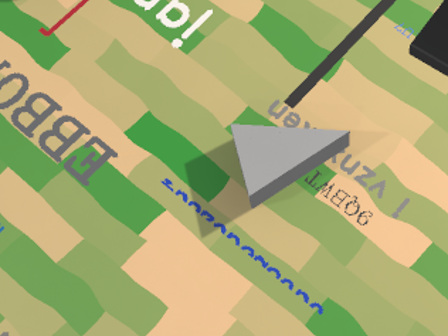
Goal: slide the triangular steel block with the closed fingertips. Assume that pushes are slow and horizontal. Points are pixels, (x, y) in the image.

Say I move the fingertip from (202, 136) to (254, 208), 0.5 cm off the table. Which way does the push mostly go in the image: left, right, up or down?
down

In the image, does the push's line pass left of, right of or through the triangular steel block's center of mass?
Left of it

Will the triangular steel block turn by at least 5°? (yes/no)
yes
